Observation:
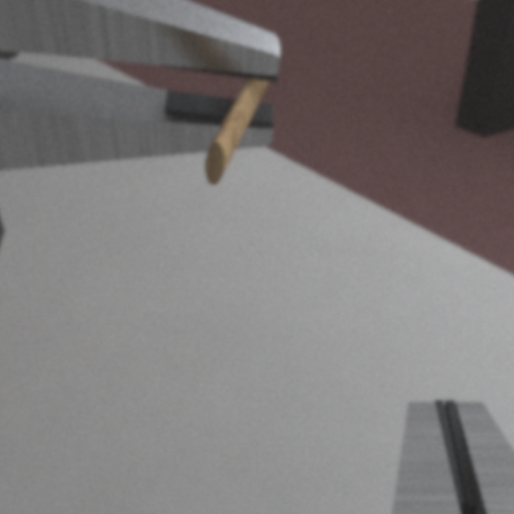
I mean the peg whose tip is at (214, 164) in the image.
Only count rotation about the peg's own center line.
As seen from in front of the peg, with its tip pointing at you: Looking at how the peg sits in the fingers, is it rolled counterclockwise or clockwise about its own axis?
clockwise
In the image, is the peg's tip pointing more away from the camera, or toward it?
toward
